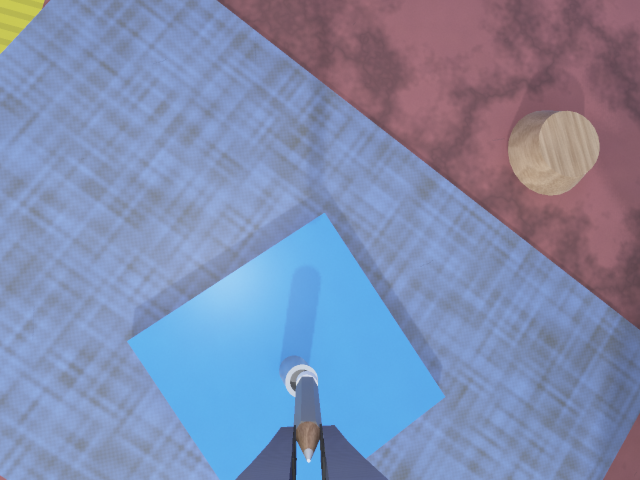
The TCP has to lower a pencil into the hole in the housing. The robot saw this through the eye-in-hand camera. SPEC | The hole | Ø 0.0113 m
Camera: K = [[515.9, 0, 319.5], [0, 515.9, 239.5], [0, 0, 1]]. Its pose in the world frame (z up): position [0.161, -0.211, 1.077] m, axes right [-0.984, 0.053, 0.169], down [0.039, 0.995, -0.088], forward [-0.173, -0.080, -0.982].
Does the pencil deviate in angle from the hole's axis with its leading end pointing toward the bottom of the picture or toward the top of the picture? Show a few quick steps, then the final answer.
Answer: Leading end at [306, 381]
50 mm back along its center line: [307, 418]
If it were straight, that would be at [327, 407]
The difference has a component of 10.1 px toward the bottom of the picture
At about 3.02 px/mm, that's 10.1 / 3.02 = 3.3 mm
Its rear end leans asin(3.3 / 50) = 4° that way, so its leading end points toward the top of the picture
=> up
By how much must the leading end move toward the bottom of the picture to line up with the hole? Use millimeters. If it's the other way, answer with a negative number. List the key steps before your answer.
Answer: Leading end at [306, 381], hole at [301, 381]
Gap along the axis ≈ 21.0 mm
Pushed straight in, it lands at [300, 373]
Its miss has a component of 8.3 px toward the top of the picture
Scale that way ≈ 2.15 px/mm
Offset = 8.3 / 2.15 = 3.9 mm
=> +3.9
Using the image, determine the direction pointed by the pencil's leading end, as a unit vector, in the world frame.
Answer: [-0.14, -0.06, -0.99]
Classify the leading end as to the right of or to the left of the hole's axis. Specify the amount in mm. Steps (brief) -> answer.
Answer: Leading end at [306, 381], hole at [301, 381]
Gap along the axis ≈ 21.0 mm
Pushed straight in, it lands at [300, 373]
Its miss has a component of 1.3 px to the left
Scale that way ≈ 2.09 px/mm
Offset = 1.3 / 2.09 = 0.6 mm
=> left, 0.6 mm
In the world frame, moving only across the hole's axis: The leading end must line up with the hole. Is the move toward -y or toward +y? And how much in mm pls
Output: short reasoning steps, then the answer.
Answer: Move to the right ≈ 0.6 mm, along [-1.00, 0.05, 0.00]
Move toward the bottom of the picture ≈ 3.9 mm, along [0.05, 1.00, 0.00]
y: 0.6 × 0.05 + 3.9 × 1.0 = 3.9 mm
=> +y, 3.9 mm
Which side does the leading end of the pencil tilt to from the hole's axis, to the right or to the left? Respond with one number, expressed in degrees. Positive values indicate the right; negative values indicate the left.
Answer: +8
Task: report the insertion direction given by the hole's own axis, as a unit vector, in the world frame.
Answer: [0.00, 0.00, -1.00]
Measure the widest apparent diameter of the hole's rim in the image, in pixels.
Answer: 24 px
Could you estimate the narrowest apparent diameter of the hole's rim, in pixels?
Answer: 23 px
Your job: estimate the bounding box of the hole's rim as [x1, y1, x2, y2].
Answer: [290, 369, 313, 393]
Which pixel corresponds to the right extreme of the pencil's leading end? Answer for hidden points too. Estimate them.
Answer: [315, 381]
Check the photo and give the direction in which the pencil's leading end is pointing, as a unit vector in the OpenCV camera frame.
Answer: [-0.03, 0.02, 1.00]
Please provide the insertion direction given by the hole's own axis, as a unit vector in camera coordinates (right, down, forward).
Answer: [-0.17, 0.09, 0.98]
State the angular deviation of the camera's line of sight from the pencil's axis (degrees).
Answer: 14 degrees
